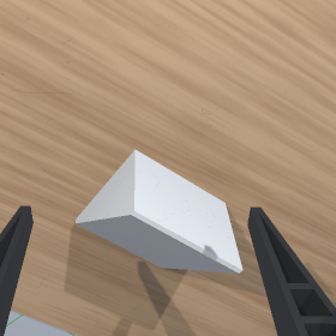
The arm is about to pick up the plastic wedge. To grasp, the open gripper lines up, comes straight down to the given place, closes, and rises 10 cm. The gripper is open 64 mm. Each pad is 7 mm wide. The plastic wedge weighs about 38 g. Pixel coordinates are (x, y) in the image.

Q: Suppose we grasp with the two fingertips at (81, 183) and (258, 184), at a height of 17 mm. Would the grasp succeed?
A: No.
